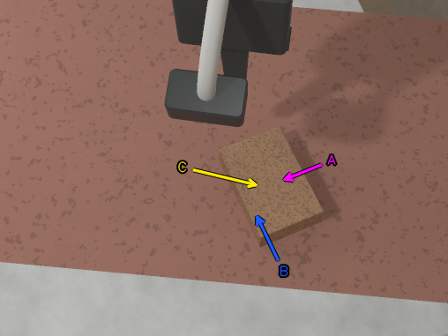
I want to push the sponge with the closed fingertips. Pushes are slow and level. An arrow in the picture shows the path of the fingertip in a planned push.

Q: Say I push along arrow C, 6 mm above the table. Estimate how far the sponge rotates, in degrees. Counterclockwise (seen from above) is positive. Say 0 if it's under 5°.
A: -18
